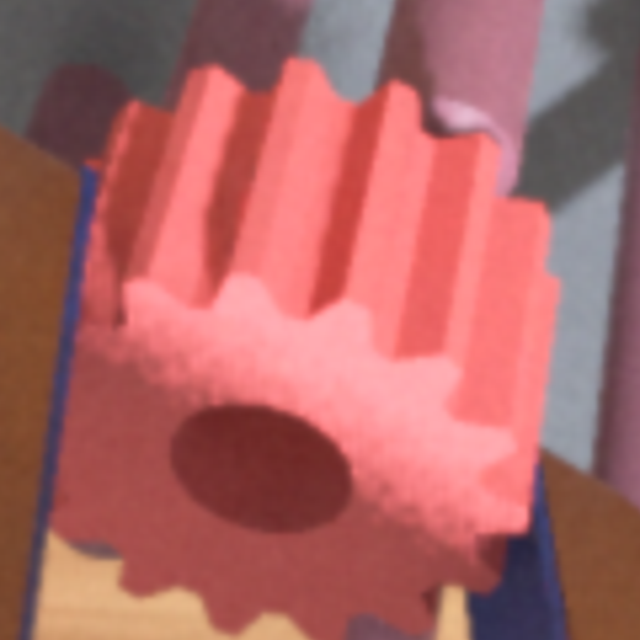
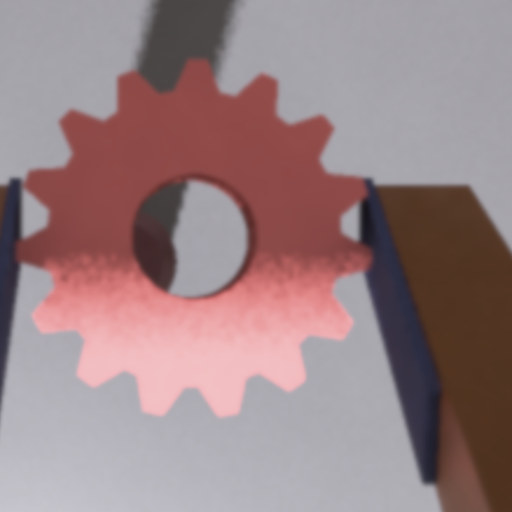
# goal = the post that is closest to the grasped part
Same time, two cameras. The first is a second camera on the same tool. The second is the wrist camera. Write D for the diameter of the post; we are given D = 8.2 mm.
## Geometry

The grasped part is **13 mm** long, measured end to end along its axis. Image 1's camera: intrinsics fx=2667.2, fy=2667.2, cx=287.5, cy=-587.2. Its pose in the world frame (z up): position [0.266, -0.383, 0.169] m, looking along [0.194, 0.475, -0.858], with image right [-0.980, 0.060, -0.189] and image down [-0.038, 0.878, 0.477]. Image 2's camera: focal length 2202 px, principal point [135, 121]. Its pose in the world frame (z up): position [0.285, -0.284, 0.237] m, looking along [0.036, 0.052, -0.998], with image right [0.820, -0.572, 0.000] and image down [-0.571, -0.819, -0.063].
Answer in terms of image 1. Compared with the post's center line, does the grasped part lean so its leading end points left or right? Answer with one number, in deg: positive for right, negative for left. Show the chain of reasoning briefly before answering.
Leading end at [315, 246]
10 mm back along its center line: [275, 410]
If it were straight, that would be at [275, 410]
The difference has a component of 0.0 px left
At about 22.03 px/mm, that's 0.0 / 22.03 = 0.0 mm
Its rear end leans asin(0.0 / 10) = 0° that way
Final answer: 0

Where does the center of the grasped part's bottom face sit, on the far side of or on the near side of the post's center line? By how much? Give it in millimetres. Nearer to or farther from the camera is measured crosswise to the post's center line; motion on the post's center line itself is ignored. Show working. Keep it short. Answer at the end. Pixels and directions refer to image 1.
Leading end at [315, 246], post at [435, 173]
Gap along the axis ≈ 7.0 mm
Pushed straight on, it lands at [339, 144]
Its miss has a component of 5.3 px to the near side
Scale that way ≈ 14.31 px/mm
Offset = 5.3 / 14.31 = 0.4 mm
Final answer: 0.4 mm to the near side
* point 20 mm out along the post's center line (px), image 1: [372, 498]
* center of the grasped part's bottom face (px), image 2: [189, 239]
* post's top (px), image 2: [123, 262]
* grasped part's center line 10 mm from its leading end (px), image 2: [192, 237]
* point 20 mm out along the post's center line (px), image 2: [122, 262]
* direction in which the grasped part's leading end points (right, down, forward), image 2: [0.00, 0.06, 1.00]
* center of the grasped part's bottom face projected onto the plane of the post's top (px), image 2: [187, 239]
